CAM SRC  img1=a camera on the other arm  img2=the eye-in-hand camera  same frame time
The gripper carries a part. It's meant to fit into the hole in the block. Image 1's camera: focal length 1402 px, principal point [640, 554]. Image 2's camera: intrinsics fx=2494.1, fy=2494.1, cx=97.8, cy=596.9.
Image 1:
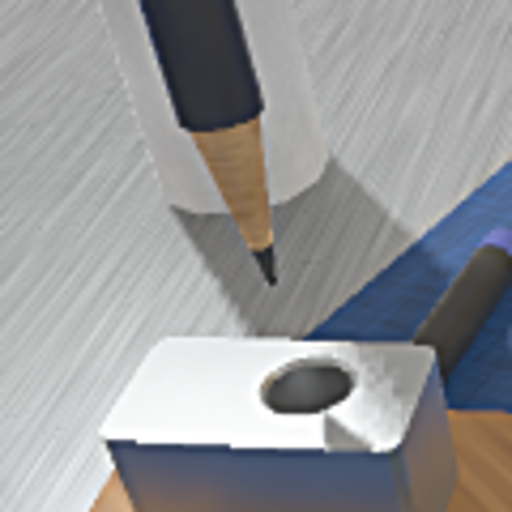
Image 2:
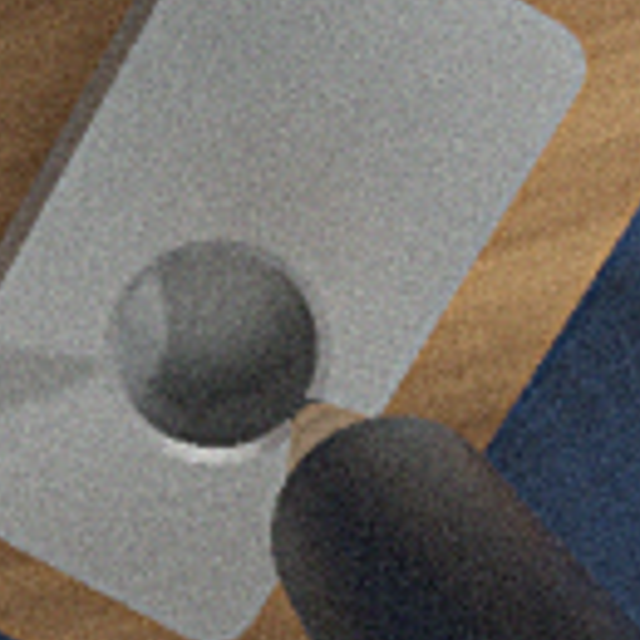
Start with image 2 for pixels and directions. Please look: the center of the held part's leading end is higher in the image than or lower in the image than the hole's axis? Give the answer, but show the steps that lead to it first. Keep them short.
Leading end at [301, 405], hole at [217, 353]
Gap along the axis ≈ 23.8 mm
Pushed straight in, it lands at [283, 343]
Its miss has a component of 9.9 px up in the image
Scale that way ≈ 10.11 px/mm
Offset = 9.9 / 10.11 = 1.0 mm
=> higher
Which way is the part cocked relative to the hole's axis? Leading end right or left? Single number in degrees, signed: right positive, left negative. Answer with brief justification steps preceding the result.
Leading end at [301, 405]
50 mm back along its center line: [423, 581]
If it were straight, that would be at [355, 587]
The difference has a component of 67.9 px right
At about 14.54 px/mm, that's 67.9 / 14.54 = 4.7 mm
Its rear end leans asin(4.7 / 50) = 5° that way, so its leading end points left
=> -5
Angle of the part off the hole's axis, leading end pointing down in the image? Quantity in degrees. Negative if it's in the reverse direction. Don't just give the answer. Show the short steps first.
Leading end at [301, 405]
50 mm back along its center line: [423, 581]
If it were straight, that would be at [355, 587]
The difference has a component of 5.4 px up in the image
At about 13.79 px/mm, that's 5.4 / 13.79 = 0.4 mm
Its rear end leans asin(0.4 / 50) = 0° that way
=> 0
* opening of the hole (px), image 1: [307, 385]
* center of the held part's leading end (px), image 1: [272, 283]
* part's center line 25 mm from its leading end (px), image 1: [240, 175]
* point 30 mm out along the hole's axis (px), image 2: [232, 434]
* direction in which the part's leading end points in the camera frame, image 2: [-0.09, -0.31, 0.94]
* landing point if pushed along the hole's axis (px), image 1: [298, 371]
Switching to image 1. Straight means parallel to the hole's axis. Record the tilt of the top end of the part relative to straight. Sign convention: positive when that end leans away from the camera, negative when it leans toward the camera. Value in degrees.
5°
